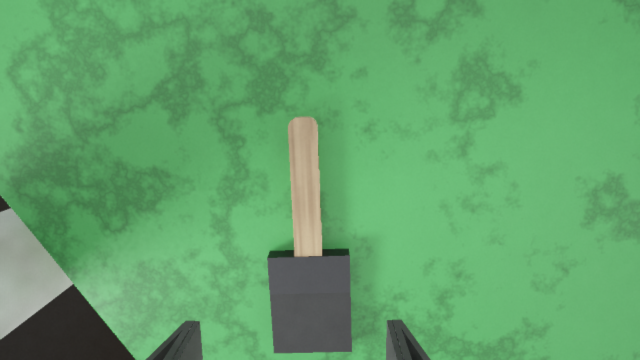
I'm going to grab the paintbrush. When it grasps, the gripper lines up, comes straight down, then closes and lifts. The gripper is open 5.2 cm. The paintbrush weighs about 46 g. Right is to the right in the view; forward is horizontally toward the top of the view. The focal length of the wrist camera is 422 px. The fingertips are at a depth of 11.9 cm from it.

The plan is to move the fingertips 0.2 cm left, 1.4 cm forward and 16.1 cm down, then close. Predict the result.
It's held firmly, and lifts cleanly.

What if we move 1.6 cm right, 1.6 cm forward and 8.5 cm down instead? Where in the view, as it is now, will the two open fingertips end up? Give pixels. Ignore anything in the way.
(285, 206) and (395, 205)
